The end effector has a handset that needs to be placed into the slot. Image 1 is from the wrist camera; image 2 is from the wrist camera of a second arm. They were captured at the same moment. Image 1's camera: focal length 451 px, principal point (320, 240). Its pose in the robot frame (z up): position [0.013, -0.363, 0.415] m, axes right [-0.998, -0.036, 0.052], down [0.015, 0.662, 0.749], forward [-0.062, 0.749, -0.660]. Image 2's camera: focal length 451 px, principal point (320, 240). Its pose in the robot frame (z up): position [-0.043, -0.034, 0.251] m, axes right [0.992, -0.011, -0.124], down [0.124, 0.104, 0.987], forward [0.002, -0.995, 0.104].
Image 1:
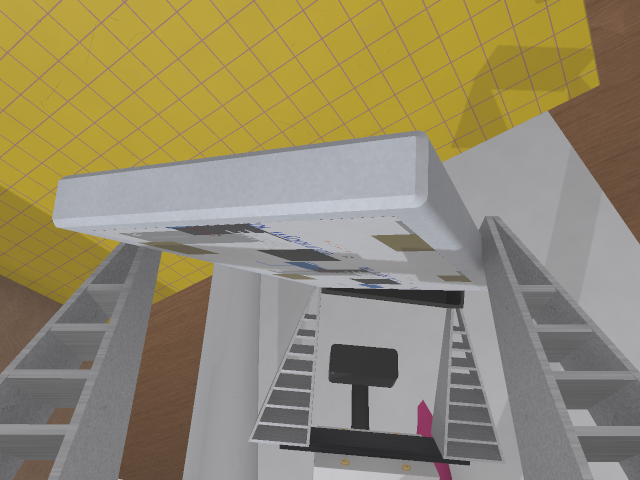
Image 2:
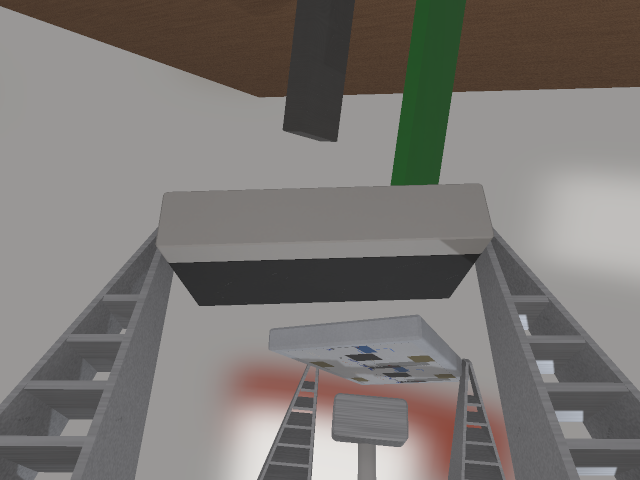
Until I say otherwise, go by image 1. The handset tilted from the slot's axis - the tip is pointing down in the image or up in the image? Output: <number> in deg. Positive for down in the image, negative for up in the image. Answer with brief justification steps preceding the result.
Tip at (401, 276)
50 mm back along its center line: (357, 256)
If it were straight, that would be at (432, 266)
The difference has a component of 11.3 px up in the image
At about 3.44 px/mm, that's 11.3 / 3.44 = 3.3 mm
Its rear end leans asin(3.3 / 50) = 4° that way, so its tip points down in the image
Final answer: 4
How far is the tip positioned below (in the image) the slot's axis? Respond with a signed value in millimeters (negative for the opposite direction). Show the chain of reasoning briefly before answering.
Tip at (401, 276), slot at (393, 286)
Gap along the axis ≈ 61.7 mm
Pushed straight in, it lands at (381, 283)
Its miss has a component of 3.4 px up in the image
Scale that way ≈ 1.9 px/mm
Offset = 3.4 / 1.9 = 1.8 mm
Final answer: -1.8
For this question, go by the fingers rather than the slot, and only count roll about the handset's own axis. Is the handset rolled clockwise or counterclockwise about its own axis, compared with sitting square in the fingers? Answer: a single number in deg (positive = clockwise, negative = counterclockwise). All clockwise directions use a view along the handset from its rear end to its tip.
4
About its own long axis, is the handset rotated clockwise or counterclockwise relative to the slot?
Counterclockwise
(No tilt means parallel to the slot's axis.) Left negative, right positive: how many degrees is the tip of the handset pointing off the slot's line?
25°
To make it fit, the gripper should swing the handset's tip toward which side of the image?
Left
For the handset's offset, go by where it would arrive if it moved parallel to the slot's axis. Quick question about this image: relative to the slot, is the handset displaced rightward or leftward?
It's displaced leftward.
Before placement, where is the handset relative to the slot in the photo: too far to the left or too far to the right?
It's too far to the left.
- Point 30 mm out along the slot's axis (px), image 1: (403, 284)
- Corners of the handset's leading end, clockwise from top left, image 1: (323, 266), (494, 266), (494, 288), (322, 284)
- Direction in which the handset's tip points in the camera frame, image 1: [0.42, 0.19, 0.89]
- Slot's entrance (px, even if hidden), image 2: (323, 279)
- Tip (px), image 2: (338, 332)
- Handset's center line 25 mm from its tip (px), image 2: (359, 344)
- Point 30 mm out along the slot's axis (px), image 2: (323, 311)
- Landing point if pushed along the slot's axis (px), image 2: (345, 276)
